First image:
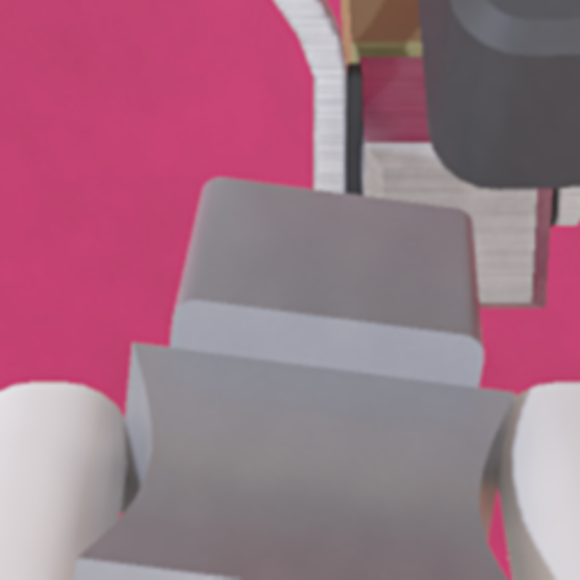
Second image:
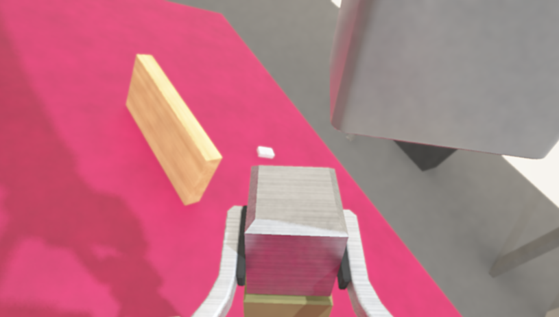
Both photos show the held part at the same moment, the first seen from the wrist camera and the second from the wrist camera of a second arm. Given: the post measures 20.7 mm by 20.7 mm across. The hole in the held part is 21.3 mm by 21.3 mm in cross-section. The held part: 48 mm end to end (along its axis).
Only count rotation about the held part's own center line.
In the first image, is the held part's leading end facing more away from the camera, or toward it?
away

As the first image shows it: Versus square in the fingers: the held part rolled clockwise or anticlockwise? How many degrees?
clockwise, 7 degrees
